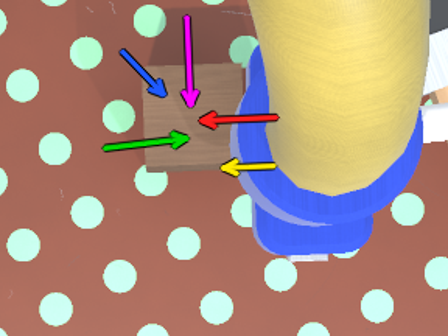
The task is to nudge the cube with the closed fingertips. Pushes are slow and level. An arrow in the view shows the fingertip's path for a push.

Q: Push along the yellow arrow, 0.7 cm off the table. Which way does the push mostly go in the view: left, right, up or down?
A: left

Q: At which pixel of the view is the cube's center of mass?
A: (192, 120)

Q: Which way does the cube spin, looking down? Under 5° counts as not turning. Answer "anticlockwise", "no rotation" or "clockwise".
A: clockwise
